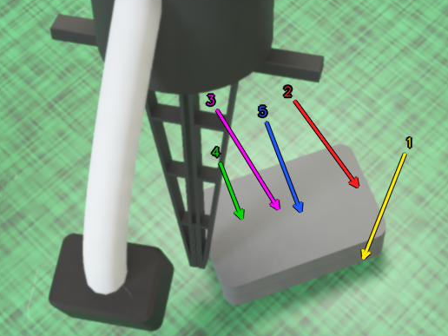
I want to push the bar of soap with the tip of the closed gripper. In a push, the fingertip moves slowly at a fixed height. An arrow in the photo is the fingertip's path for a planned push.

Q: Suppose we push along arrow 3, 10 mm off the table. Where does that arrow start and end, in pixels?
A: From [217, 110] to [277, 208]

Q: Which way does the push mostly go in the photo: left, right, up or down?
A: down

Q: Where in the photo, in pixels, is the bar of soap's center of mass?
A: [289, 223]

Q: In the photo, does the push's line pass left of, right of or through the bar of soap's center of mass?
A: Through it

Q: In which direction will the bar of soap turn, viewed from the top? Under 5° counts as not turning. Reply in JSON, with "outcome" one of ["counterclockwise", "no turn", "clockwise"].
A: {"outcome": "no turn"}
